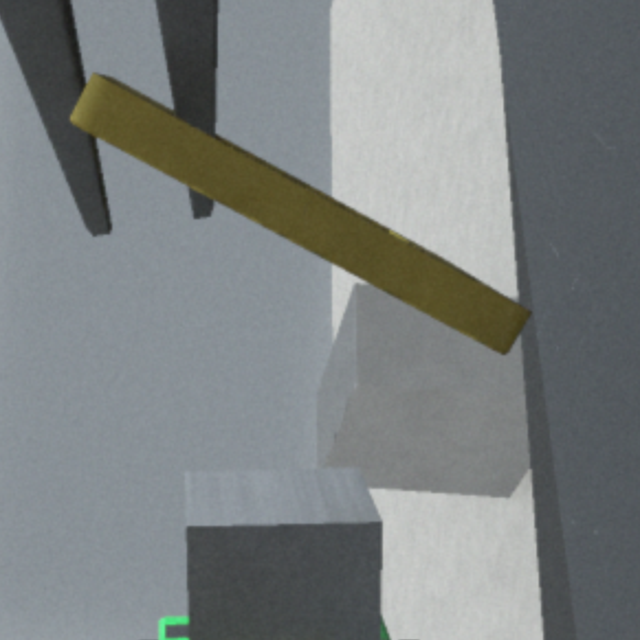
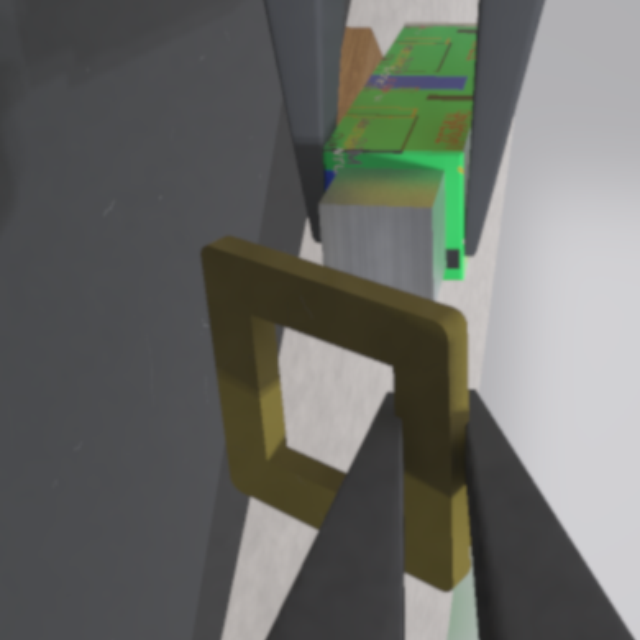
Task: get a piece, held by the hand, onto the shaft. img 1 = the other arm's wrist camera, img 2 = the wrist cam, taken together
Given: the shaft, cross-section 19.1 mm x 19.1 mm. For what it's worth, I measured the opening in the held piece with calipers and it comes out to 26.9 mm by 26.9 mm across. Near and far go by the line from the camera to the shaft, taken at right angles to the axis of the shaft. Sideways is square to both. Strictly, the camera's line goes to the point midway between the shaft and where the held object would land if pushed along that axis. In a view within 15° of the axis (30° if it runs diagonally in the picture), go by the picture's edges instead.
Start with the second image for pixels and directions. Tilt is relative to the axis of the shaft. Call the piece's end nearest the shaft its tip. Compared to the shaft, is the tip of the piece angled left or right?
Right.
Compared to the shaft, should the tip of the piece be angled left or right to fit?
Left.
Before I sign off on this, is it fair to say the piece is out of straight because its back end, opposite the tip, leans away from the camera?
Yes
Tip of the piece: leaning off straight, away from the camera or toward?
Toward
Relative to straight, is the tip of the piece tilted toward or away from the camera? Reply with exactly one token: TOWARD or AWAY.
TOWARD
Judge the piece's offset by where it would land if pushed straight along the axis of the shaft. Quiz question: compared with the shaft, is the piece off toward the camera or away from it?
Away from it
